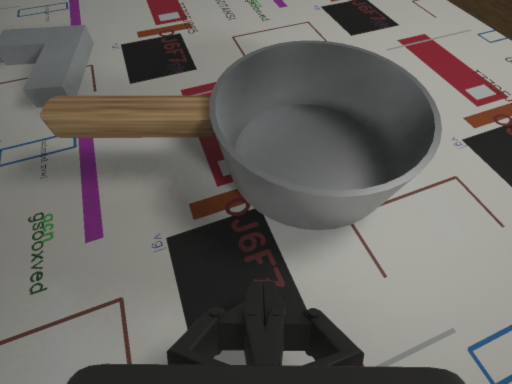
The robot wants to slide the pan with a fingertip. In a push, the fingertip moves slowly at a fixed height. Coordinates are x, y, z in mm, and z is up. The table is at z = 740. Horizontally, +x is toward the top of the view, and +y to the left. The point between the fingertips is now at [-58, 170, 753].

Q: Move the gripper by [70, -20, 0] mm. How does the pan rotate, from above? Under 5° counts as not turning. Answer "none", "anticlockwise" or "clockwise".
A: none
